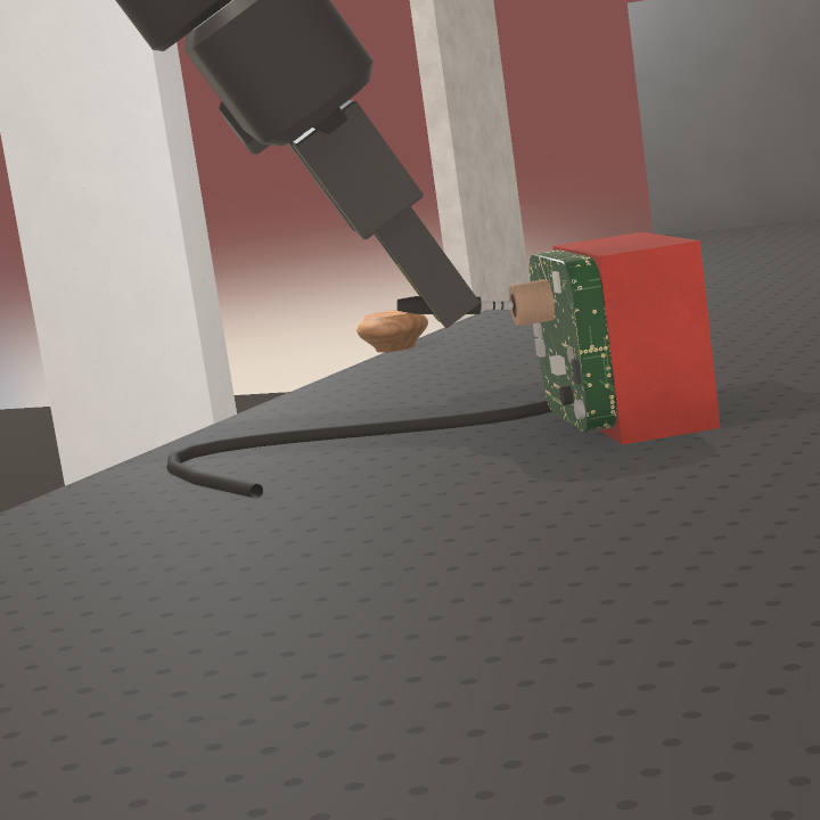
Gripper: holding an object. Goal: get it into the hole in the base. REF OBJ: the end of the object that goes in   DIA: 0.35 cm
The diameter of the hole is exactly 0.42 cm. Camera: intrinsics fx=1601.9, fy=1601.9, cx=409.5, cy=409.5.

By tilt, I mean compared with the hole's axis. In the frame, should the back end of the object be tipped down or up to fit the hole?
down
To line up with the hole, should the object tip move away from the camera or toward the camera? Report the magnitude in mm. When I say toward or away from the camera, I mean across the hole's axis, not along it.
Can't tell exactly from this view: probably between 5 mm toward and 6 mm away. A closer look or another angle would help.
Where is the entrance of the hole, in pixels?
x=513, y=305
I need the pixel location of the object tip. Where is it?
x=512, y=305
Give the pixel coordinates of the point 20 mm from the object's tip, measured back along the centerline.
x=465, y=305
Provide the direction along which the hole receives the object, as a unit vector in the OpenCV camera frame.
[0.98, -0.16, 0.13]
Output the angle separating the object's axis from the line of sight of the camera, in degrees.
77 degrees
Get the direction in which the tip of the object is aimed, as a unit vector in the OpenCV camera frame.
[0.99, -0.01, 0.16]
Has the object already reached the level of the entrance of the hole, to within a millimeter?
Yes
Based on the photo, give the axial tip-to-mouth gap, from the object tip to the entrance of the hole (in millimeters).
0 mm
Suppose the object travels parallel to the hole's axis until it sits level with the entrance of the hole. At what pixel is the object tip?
x=513, y=305
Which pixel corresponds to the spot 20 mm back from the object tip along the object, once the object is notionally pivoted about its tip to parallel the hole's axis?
x=465, y=313
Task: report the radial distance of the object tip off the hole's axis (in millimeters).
0 mm
